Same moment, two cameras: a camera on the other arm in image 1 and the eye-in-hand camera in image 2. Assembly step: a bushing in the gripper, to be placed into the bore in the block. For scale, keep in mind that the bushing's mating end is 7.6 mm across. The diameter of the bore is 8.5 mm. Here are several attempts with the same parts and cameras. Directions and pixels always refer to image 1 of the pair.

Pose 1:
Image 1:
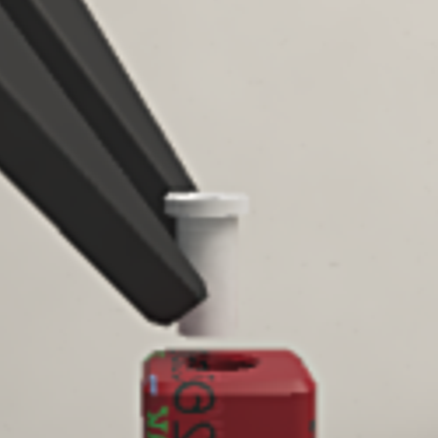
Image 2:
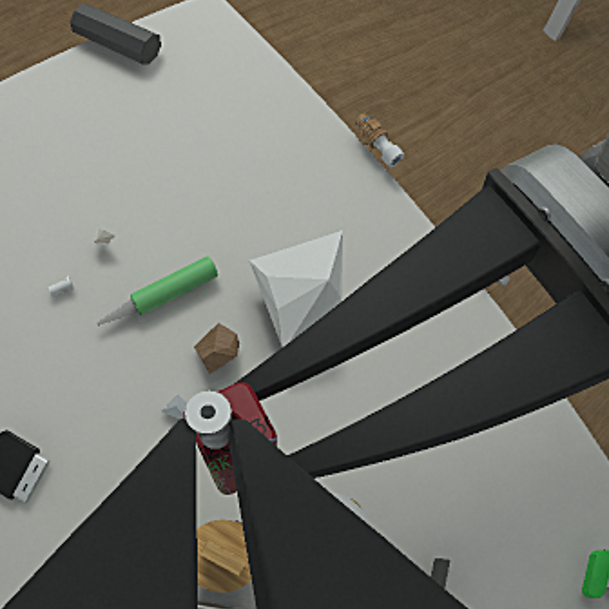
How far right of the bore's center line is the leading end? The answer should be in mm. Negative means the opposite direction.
-2

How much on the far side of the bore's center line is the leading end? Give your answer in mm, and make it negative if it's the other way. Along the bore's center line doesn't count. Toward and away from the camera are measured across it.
3

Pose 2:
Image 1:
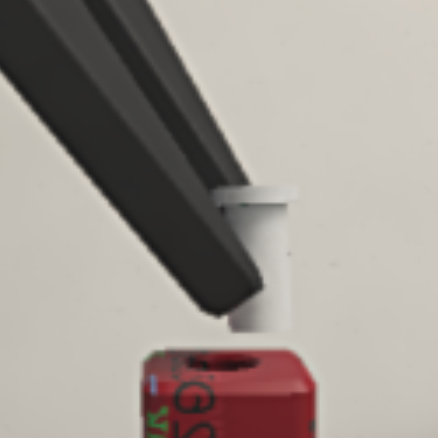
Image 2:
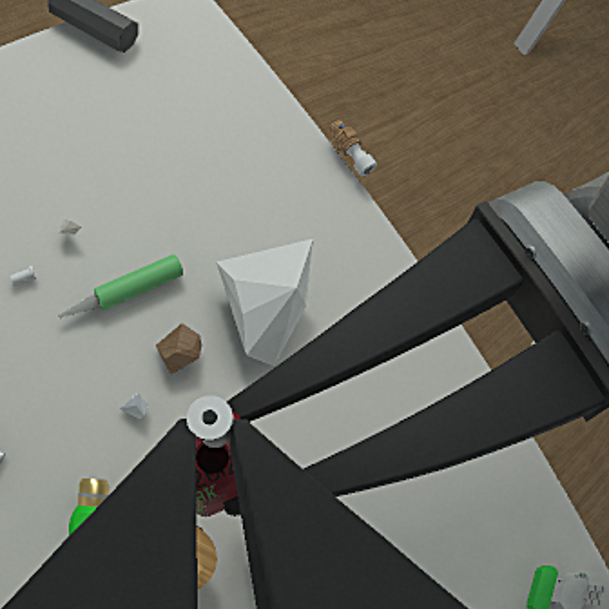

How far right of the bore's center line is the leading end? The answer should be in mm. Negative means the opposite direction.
5

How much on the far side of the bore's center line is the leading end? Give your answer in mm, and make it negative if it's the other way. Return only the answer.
-2

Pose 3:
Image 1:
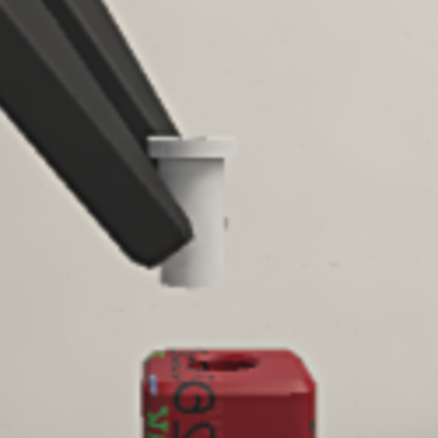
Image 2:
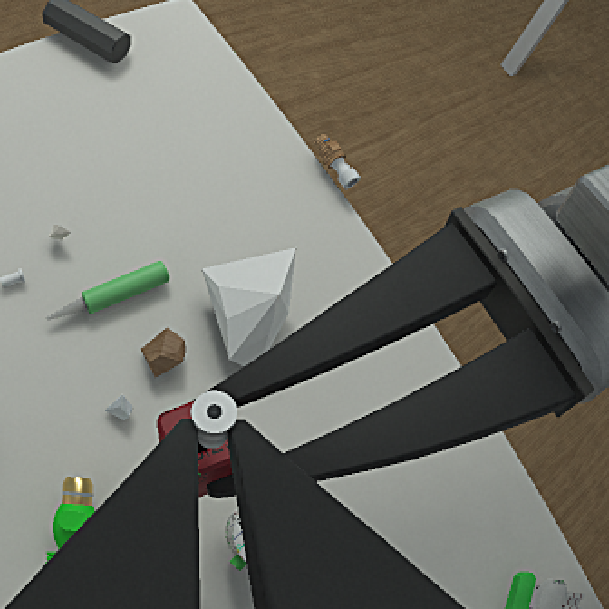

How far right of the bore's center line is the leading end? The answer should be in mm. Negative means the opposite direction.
-4

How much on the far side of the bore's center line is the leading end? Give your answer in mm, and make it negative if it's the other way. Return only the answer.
-3

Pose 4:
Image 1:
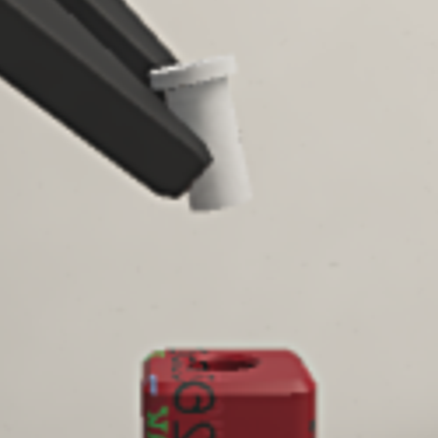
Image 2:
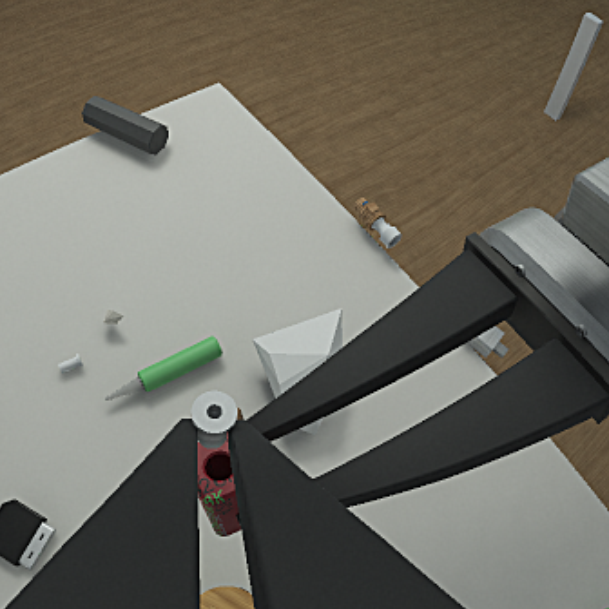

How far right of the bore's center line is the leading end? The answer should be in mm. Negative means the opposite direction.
0

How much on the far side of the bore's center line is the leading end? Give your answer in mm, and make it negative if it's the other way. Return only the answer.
0
